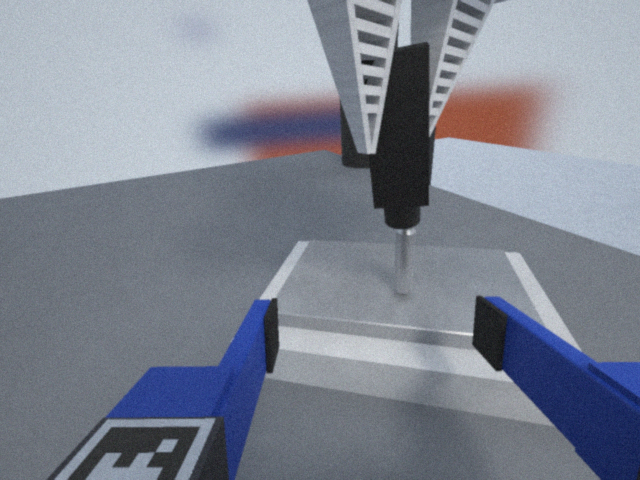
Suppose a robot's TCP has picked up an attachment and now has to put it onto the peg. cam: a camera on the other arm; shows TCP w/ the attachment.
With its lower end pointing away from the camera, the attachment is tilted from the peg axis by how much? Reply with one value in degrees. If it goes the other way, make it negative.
8
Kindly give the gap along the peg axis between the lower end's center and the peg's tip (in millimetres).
7.0 mm
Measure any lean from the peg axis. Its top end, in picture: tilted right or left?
left
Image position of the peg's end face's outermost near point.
(406, 230)
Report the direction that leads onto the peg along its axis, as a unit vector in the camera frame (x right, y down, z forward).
[0.06, 0.90, 0.44]
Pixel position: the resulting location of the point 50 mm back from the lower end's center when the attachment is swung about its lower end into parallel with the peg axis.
(410, 70)
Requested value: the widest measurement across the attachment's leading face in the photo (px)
36 px
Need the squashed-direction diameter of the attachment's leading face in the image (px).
18 px
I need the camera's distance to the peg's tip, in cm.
13.5 cm
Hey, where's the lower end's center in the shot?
(402, 220)
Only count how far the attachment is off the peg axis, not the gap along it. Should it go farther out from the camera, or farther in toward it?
Farther out from the camera, 9.4 mm.
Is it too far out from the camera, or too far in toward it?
Too far in toward the camera, 9.4 mm.
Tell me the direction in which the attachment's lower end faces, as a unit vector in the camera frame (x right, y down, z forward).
[0.18, 0.83, 0.53]
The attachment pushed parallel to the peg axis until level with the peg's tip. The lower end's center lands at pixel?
(401, 237)
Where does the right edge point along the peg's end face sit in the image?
(412, 228)
